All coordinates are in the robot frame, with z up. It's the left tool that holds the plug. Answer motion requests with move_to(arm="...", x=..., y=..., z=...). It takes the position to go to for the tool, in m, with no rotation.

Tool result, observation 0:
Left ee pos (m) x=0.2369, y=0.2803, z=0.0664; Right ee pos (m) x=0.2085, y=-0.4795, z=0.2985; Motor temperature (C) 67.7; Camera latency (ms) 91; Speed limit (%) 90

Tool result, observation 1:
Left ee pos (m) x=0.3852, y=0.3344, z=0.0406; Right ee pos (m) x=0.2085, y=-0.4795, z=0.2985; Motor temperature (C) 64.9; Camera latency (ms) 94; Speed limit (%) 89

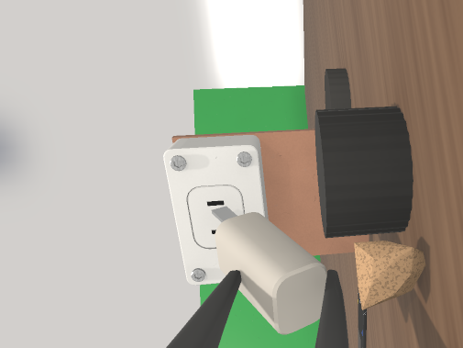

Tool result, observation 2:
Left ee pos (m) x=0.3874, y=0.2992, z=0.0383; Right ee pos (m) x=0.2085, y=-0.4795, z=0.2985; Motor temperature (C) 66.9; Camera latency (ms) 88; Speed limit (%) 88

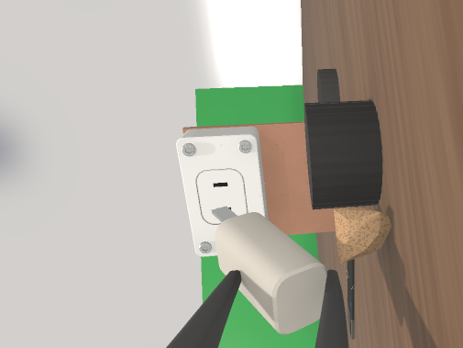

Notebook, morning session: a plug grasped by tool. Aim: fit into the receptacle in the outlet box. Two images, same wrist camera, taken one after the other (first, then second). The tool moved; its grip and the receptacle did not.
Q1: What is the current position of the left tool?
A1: x=0.3874, y=0.2992, z=0.0383
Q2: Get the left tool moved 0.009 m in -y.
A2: move_to(arm="left", x=0.3874, y=0.2902, z=0.0383)
